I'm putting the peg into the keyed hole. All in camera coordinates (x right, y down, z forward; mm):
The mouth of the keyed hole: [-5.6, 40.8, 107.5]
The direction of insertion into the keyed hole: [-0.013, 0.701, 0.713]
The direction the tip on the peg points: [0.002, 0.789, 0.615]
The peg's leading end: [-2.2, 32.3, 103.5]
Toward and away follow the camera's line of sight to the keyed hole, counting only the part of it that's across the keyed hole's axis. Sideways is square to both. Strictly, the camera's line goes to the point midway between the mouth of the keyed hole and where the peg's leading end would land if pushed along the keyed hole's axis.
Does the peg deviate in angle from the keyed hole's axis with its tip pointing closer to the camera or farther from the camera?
closer

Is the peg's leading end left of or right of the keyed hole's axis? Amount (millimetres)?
right, 3.5 mm

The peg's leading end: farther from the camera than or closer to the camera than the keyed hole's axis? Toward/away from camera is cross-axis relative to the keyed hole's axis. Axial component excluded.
farther

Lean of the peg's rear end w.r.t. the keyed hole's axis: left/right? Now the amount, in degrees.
left, 1 deg
